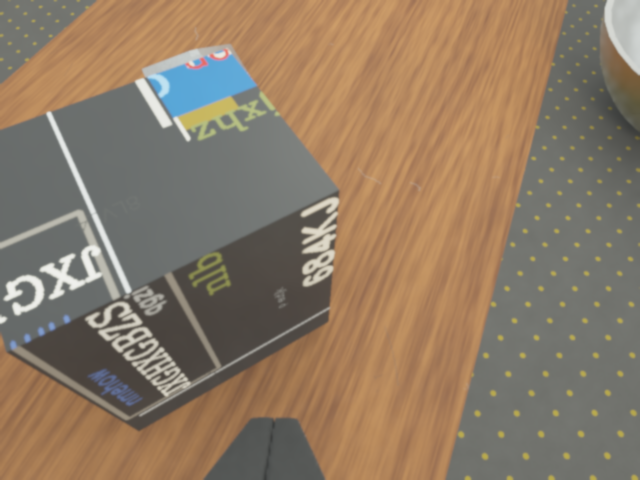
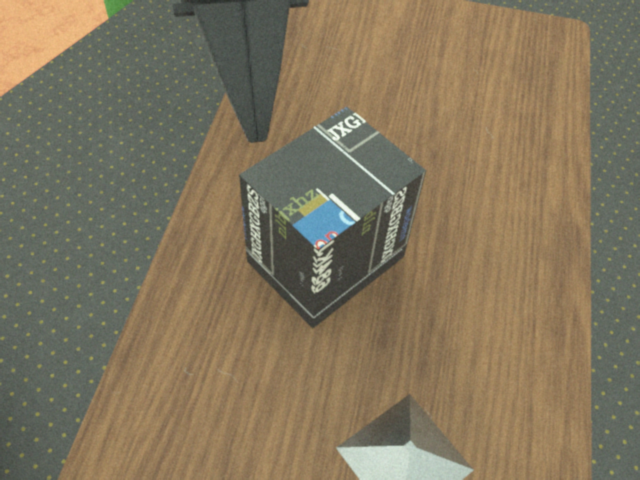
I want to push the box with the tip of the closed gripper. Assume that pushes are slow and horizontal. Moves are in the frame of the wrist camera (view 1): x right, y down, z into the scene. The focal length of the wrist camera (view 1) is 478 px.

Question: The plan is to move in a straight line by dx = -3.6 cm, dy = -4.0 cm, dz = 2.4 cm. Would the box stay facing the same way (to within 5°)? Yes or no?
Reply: No
